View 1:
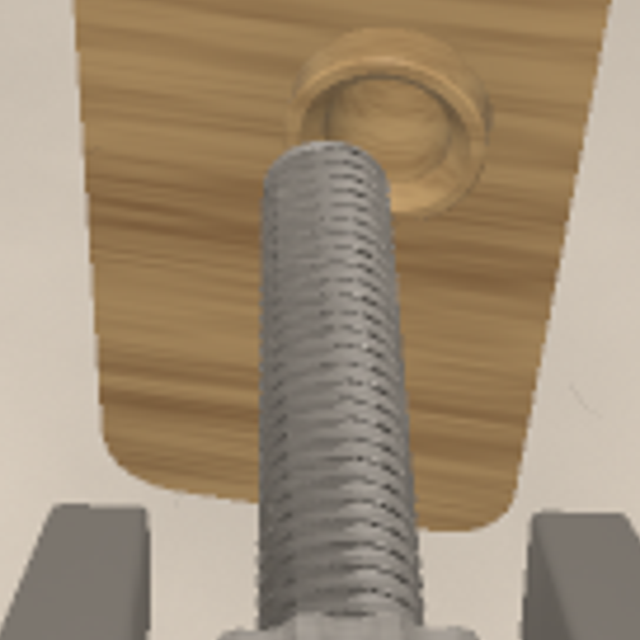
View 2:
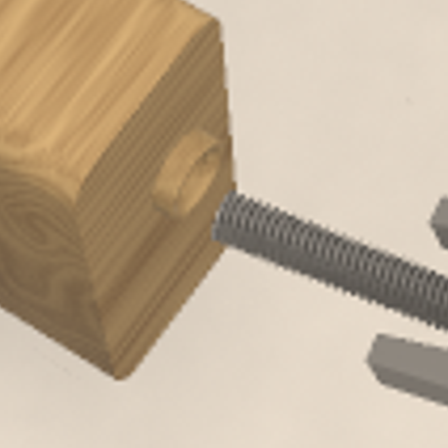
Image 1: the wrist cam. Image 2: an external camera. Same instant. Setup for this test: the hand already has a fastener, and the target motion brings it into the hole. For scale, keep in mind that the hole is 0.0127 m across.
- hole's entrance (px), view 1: [384, 145]
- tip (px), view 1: [325, 187]
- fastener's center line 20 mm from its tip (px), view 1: [330, 340]
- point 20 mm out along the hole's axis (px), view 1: [355, 281]
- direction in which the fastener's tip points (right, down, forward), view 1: [-0.01, -0.67, 0.74]
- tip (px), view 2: [221, 215]
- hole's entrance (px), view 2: [198, 181]
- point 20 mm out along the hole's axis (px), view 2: [275, 227]
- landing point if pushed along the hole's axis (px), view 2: [186, 194]
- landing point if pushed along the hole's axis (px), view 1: [339, 129]
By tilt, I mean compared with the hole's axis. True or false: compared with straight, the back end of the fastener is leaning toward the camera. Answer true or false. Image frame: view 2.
false
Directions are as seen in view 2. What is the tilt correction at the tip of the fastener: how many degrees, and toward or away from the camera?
4° away from the camera
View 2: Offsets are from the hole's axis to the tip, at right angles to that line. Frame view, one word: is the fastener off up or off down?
down
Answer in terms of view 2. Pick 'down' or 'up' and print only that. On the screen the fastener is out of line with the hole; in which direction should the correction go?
up
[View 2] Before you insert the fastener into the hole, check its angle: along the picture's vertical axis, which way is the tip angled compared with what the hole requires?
Down
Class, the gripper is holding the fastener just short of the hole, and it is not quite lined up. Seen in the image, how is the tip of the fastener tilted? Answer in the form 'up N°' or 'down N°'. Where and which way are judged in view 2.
down 9°
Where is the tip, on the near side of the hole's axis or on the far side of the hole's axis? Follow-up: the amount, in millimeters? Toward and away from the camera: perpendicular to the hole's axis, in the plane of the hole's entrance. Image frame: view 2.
2.8 mm to the near side
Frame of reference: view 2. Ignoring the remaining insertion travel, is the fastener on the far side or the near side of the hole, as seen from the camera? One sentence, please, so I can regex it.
It is on the near side.
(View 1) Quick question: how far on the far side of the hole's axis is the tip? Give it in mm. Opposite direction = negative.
-0.7
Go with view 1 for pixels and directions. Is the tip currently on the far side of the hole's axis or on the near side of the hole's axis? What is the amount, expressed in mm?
0.7 mm to the near side
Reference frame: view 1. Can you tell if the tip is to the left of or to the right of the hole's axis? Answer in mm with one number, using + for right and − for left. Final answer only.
-4.6
